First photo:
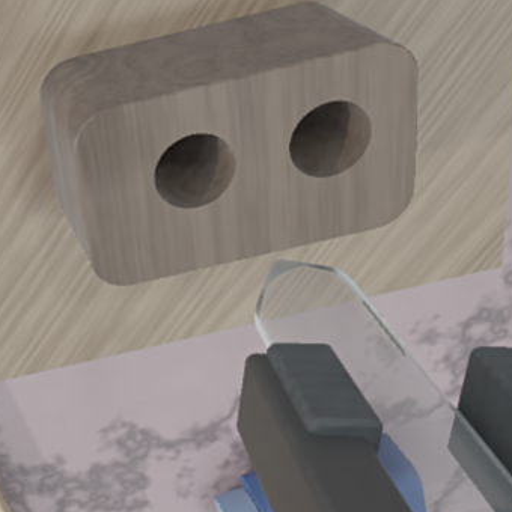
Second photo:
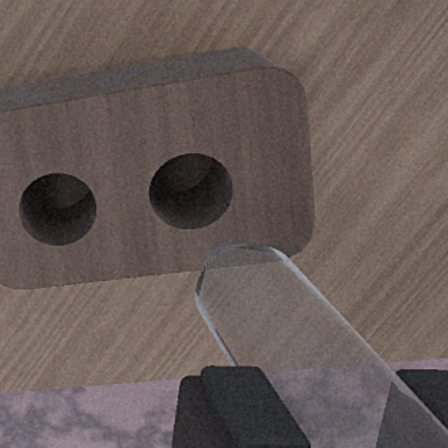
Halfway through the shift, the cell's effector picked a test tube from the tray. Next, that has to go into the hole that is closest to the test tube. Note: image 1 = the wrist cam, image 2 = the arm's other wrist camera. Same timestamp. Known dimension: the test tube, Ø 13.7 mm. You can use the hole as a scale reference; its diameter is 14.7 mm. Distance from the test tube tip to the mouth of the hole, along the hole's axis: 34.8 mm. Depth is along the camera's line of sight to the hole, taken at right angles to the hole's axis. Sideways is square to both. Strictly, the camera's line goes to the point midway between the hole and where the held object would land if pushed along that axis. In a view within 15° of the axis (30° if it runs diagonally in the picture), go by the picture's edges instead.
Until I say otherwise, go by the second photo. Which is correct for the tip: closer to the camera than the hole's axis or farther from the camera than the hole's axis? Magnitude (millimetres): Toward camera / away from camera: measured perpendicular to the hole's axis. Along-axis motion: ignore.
0.0 mm
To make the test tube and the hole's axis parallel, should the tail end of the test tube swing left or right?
Left
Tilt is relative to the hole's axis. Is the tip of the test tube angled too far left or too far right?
Too far left
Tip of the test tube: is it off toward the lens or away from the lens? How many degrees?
Toward the lens, 8°
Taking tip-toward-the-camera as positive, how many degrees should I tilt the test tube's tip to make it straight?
-8 degrees
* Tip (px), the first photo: (280, 269)
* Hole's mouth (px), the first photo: (194, 171)
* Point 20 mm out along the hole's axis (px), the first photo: (239, 223)
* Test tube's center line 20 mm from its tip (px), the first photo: (328, 341)
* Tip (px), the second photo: (219, 254)
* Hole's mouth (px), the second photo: (190, 191)
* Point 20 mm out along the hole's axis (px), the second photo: (205, 224)
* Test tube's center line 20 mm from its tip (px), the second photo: (266, 316)
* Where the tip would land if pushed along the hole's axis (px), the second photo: (190, 192)
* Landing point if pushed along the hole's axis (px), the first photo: (194, 171)
